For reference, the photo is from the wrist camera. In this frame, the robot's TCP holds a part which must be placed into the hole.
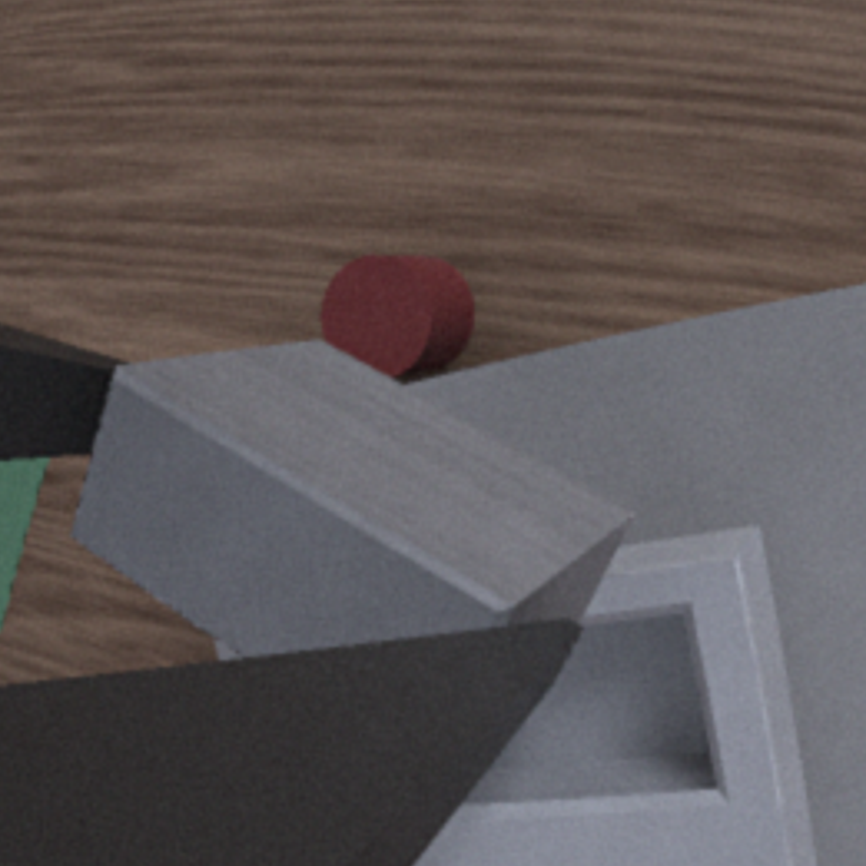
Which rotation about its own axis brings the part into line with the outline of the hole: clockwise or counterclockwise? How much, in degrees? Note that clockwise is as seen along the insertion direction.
39° counterclockwise
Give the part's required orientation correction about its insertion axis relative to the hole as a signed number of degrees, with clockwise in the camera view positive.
-39°
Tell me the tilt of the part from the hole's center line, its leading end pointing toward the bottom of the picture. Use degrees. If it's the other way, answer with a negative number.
0
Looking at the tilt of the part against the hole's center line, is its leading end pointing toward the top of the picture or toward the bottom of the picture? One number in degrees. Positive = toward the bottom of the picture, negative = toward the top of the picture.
0
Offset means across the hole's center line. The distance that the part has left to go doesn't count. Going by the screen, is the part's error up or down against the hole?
The error is up on the screen.
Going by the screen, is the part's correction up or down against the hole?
The correction is down on the screen.
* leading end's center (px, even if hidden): [442, 489]
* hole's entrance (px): [520, 725]
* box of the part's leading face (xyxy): [281, 348, 627, 638]
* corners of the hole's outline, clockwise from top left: [343, 658], [680, 616], [714, 794], [386, 812]
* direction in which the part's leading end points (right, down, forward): [0.33, -0.24, 0.91]
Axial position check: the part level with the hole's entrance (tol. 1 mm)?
no
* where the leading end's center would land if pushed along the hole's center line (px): [476, 475]
